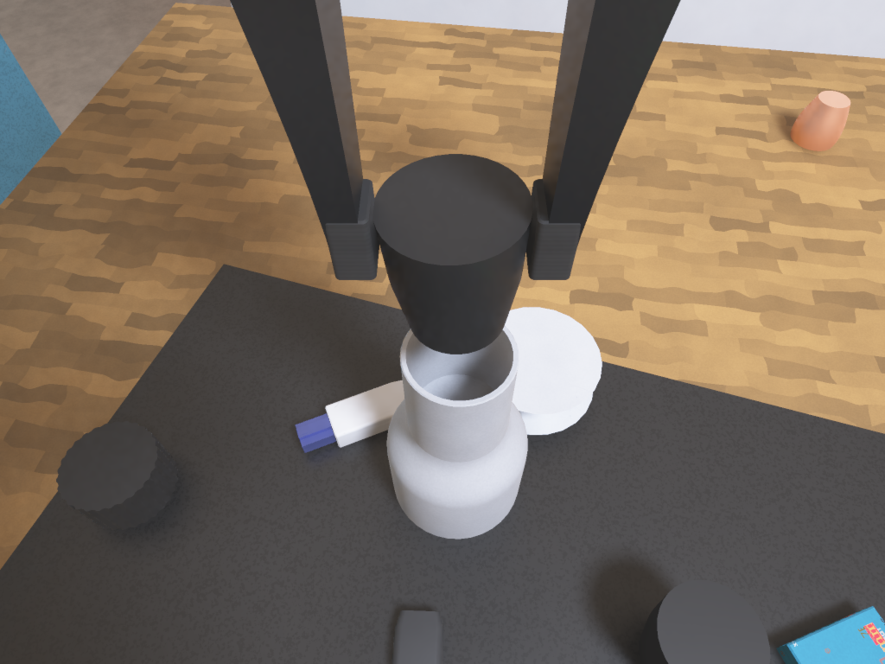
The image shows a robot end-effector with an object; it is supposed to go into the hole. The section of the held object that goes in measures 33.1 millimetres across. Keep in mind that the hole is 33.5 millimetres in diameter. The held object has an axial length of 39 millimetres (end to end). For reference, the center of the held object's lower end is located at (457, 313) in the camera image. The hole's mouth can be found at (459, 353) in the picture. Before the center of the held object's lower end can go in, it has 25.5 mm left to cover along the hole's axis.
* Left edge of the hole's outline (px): (405, 352)
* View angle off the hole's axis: 34°
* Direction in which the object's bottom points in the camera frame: [0.04, 0.57, 0.82]
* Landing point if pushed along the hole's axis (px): (456, 364)
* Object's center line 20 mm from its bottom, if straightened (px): (458, 263)

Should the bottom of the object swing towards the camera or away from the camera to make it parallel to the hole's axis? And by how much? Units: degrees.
1° towards

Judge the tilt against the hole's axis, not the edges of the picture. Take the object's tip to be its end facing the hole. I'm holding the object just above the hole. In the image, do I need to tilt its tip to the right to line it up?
No

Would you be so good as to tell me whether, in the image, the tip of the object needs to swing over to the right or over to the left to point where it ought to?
It needs to swing 2° over to the left.

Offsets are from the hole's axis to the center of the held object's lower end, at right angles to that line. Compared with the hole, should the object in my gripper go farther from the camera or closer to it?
It should go farther from the camera.

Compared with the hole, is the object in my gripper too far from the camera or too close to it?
It's too close to the camera.
